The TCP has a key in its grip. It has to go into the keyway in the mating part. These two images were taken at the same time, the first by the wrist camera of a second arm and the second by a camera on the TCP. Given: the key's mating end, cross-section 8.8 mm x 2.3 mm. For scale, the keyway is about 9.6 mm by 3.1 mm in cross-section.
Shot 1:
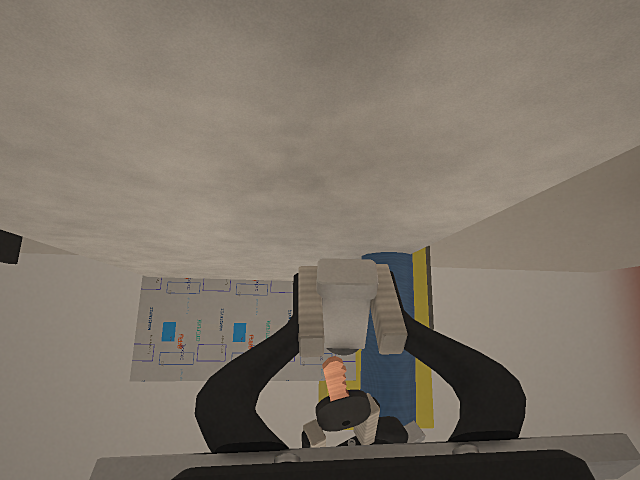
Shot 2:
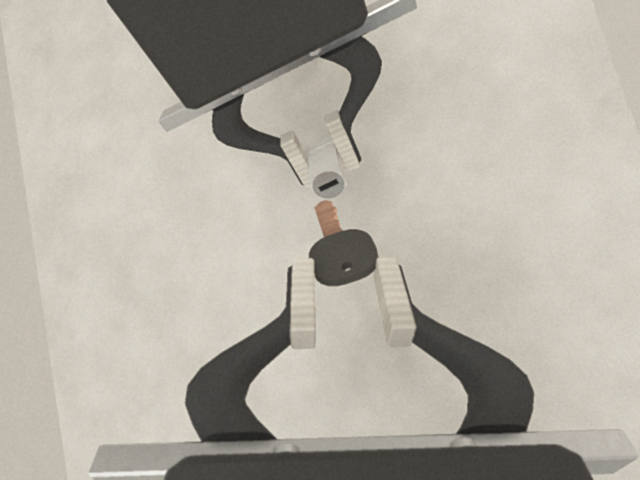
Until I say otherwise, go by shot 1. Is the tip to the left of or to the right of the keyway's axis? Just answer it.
Left

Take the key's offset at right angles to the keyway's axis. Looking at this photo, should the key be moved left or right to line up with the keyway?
It should be moved right.

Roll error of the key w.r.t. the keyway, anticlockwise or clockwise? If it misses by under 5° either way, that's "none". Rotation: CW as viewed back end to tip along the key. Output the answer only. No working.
Clockwise

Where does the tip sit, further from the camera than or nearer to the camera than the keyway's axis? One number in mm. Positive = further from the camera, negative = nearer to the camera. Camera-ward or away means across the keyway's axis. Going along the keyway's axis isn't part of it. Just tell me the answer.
-0.7

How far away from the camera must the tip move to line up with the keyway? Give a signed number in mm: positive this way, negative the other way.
+0.7

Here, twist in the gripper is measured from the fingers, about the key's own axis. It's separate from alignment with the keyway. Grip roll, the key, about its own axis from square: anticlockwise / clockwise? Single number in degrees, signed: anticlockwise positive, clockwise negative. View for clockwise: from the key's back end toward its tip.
+16

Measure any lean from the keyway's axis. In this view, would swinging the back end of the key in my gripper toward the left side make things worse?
No

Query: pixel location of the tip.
(332, 359)

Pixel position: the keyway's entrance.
(342, 338)

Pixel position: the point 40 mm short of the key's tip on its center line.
(344, 415)

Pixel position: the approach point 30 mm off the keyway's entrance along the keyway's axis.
(339, 385)

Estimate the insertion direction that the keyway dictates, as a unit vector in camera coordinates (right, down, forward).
[0.01, -0.81, -0.59]

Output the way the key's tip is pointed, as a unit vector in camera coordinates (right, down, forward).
[-0.15, -0.81, -0.57]

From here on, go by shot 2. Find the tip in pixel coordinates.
(323, 202)

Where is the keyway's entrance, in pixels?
(328, 185)

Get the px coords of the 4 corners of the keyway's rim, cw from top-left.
(317, 187), (336, 178), (339, 183), (320, 192)

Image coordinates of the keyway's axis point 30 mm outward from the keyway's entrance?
(333, 227)

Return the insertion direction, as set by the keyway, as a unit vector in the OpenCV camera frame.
[-0.05, -0.68, 0.74]

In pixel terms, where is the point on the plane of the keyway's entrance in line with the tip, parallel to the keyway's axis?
(321, 187)

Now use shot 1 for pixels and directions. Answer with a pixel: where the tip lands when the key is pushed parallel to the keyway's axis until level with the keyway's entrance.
(333, 338)
